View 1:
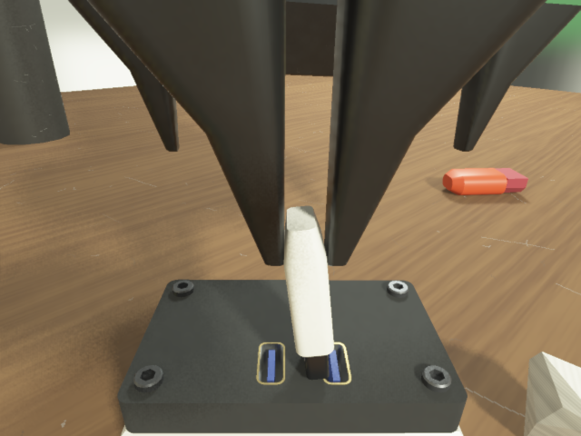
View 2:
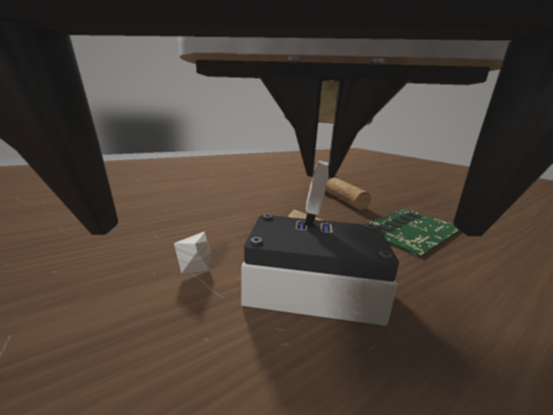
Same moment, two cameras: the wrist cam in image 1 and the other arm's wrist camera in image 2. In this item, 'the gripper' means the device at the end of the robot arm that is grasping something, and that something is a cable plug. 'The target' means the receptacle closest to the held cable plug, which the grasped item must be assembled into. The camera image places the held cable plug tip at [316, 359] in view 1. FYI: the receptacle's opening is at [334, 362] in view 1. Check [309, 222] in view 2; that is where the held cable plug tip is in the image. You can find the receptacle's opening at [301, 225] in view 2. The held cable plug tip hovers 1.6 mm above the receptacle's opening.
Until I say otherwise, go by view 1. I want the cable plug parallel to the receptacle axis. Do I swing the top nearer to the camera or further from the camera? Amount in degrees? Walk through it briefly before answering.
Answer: Bottom at [316, 359]
30 mm back along its center line: [303, 243]
If it were straight, that would be at [323, 242]
The difference has a component of 2.0 px nearer to the camera
At about 2.67 px/mm, that's 2.0 / 2.67 = 0.7 mm
Its top leans asin(0.7 / 30) = 1° that way, so its bottom points further from the camera
So: Further, 1°
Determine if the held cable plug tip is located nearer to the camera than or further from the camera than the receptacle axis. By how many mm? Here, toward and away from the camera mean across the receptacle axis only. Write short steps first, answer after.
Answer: View 1: bottom at [316, 359], receptacle at [334, 362]
View 2: bottom at [309, 222], receptacle at [301, 225]
Let g be the gap along the axis, d the offset away from view 1's camera, and s the offset to the right in view 1
s ≈ -4.1 mm
In view 1 it looks 0.0 mm out along the axis: 0.69 g + 0.72 d + 0.02 s = 0.0
In view 2 it looks 1.8 mm out along the axis: 0.91 g - 0.4 d + 0.07 s = 1.8
Solving: g = 1.6 mm, d = -1.5 mm
So: Nearer, 1.5 mm
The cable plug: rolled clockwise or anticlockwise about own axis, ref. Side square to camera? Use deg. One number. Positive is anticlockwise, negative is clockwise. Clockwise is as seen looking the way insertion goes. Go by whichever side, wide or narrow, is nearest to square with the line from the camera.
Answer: -1
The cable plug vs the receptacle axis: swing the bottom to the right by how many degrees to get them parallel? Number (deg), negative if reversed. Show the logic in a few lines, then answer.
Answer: Bottom at [316, 359]
30 mm back along its center line: [303, 243]
If it were straight, that would be at [323, 242]
The difference has a component of 19.5 px to the left
At about 5.35 px/mm, that's 19.5 / 5.35 = 3.6 mm
Its top leans asin(3.6 / 30) = 7° that way, so its bottom points to the right
So: -7
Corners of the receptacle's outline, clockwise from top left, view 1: [320, 343], [342, 343], [350, 382], [325, 382]
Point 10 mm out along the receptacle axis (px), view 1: [337, 328]
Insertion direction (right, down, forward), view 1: [-0.01, 0.89, 0.45]
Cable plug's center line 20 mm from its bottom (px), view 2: [316, 190]
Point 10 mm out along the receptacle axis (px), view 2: [303, 209]
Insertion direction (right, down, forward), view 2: [-0.05, 0.94, 0.35]
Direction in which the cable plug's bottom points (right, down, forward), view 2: [-0.17, 0.92, 0.36]
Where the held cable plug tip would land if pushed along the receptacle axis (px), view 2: [308, 225]
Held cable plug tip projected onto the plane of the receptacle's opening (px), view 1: [316, 365]
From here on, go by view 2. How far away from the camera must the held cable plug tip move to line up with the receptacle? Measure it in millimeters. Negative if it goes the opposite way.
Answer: -0.9
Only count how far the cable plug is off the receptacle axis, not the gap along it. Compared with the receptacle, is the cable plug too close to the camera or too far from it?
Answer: Too far
